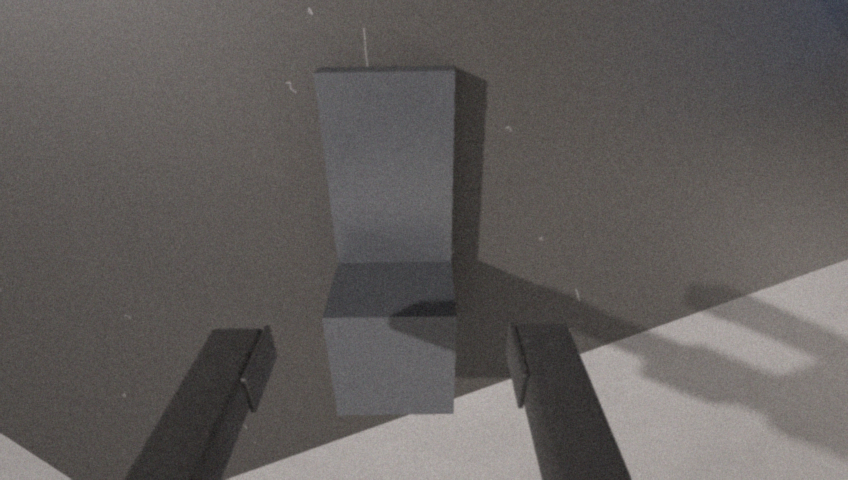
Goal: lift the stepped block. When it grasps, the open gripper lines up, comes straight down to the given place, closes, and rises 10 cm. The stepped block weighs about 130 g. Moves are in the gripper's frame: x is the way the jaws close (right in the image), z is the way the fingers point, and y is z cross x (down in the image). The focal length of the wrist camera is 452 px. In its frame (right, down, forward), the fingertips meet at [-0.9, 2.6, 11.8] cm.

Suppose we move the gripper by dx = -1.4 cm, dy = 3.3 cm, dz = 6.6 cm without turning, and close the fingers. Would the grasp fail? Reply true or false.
true

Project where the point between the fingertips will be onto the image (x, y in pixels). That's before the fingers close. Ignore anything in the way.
[372, 289]

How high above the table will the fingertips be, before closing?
1.4 cm
